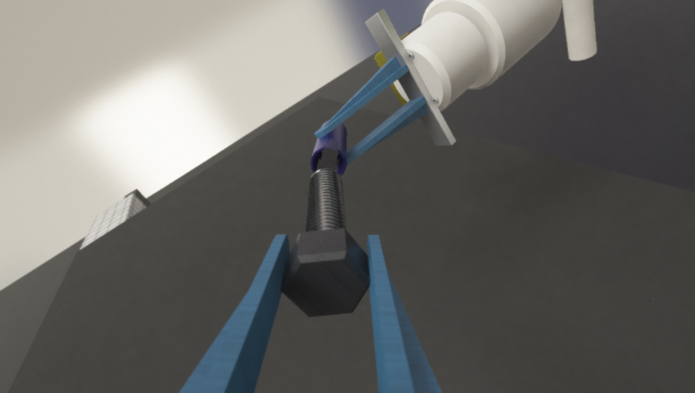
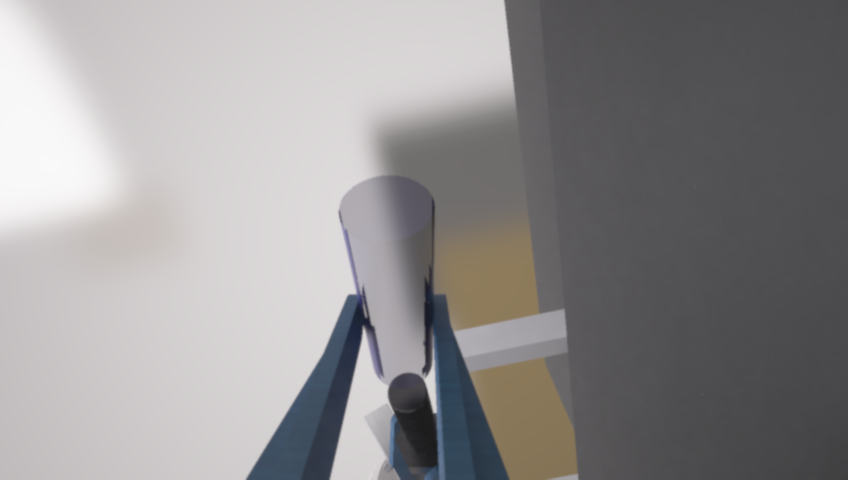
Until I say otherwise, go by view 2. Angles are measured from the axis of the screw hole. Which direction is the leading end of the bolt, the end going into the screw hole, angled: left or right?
left
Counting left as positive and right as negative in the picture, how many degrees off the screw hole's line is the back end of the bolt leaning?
-6°
